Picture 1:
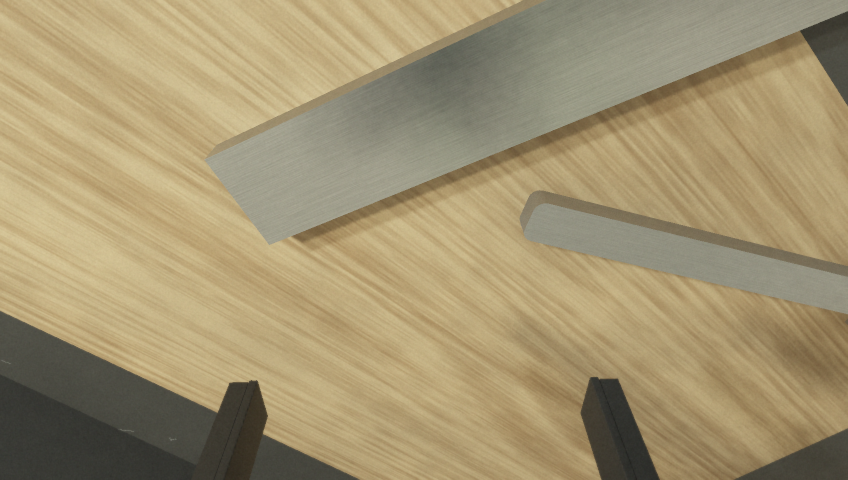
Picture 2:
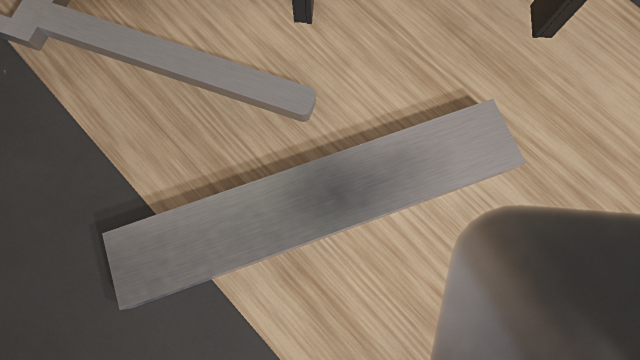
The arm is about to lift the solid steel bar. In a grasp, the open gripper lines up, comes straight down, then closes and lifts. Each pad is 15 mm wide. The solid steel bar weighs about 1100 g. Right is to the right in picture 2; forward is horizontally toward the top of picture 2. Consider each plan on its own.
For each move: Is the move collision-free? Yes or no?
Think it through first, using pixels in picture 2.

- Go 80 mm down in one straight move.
Path of the gripper's tip: (421, 15) to (387, 103)
Height above the table: 101 mm to 21 mm
Nothing is in the way.
Answer: Yes

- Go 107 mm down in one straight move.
Path of the gripper's tip: (421, 15) to (380, 122)
Height above the table: 101 mm to -6 mm
After 87 mm, a finger hits the solid steel bar at (456, 111).
Answer: No

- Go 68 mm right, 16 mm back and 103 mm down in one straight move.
Path of the gripper's tip: (421, 15) to (491, 142)
Height above the table: 101 mm to -2 mm
After 106 mm, a finger hits the solid steel bar at (411, 136).
Answer: No

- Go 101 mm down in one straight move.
Path of the gripper's tip: (421, 15) to (382, 118)
Height above the table: 101 mm to -1 mm
After 88 mm, a finger hits the solid steel bar at (456, 111).
Answer: No
